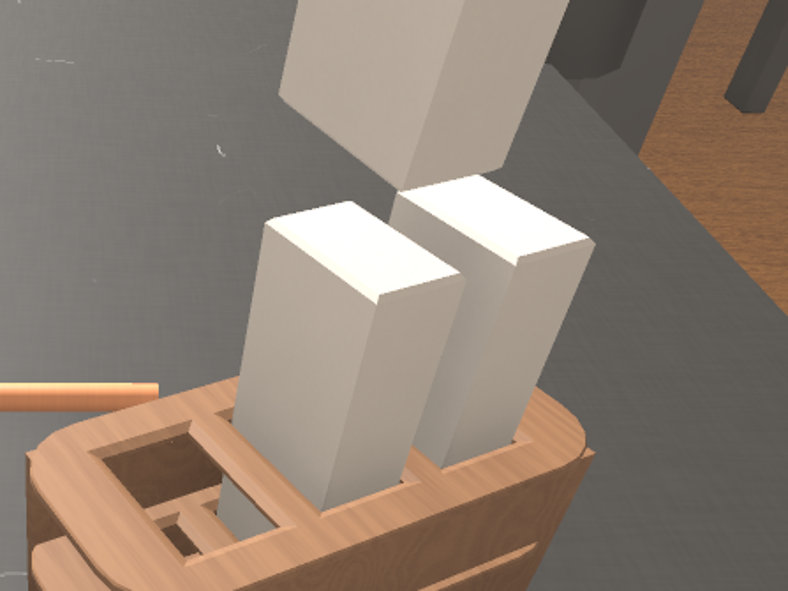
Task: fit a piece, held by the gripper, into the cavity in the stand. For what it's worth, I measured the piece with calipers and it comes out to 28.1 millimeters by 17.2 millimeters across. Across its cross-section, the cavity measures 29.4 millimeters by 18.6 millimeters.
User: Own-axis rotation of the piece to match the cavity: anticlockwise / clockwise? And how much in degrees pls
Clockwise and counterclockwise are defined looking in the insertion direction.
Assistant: 0°
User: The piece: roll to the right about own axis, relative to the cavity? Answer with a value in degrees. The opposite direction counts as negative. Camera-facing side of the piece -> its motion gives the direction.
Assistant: 0
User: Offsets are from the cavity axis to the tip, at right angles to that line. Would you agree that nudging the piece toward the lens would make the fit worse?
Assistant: No
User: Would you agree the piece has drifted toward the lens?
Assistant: No
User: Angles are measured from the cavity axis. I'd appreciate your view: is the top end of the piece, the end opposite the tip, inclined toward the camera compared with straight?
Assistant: Yes
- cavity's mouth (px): [188, 487]
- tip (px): [384, 136]
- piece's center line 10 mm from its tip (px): [407, 59]
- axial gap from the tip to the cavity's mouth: 55.7 mm
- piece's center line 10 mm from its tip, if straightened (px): [403, 56]
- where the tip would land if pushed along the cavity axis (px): [307, 457]
